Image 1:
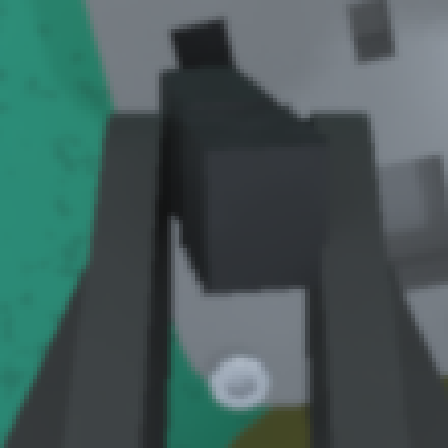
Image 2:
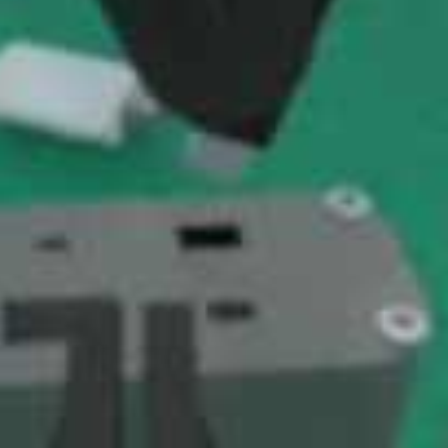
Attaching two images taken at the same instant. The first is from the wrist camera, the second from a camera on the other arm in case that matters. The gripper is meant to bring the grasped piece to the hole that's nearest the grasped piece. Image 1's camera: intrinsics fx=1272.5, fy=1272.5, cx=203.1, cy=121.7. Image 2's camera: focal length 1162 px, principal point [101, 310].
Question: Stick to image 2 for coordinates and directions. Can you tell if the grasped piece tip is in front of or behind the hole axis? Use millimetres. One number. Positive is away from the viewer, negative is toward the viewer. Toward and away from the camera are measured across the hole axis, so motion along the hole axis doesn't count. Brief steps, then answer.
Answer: Image 2: tip at [214, 163], hole at [210, 236]
Image 1: tip at [189, 116], hole at [207, 66]
Let g be the gap along the axis, d the offset away from image 2's camera, and s the offset to the right in image 2
s ≈ -0.4 mm
In image 2 it looks 10.2 mm out along the axis: 0.81 g + 0.59 d = 10.2
In image 1 it looks -1.9 mm across the axis (right is positive): -1.0 d + 0.06 s = -1.9
Solving: g = 11.2 mm, d = 1.9 mm
=> 1.9

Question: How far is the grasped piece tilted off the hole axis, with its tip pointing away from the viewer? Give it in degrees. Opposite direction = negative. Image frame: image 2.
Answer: 7

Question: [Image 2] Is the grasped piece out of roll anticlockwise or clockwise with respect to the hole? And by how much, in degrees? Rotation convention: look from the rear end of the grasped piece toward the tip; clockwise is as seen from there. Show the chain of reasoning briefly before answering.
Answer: Across its tip, its midline runs from [187, 156] to [240, 170]
Matched to the hole, that would run from [187, 160] to [239, 166]
So it's rolled about 13° clockwise
=> 13 deg clockwise
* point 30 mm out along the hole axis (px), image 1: [216, 209]
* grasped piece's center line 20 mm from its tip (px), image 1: [225, 163]
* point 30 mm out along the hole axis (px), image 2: [227, 47]
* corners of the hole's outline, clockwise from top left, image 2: [175, 226], [238, 223], [245, 246], [181, 250]
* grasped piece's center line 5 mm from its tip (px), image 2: [225, 136]
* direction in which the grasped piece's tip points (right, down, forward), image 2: [-0.23, 0.64, 0.73]
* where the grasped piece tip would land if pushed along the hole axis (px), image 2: [208, 228]
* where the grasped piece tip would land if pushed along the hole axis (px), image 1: [188, 70]

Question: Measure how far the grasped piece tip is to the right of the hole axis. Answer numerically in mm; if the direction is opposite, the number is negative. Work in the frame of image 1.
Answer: -1.9
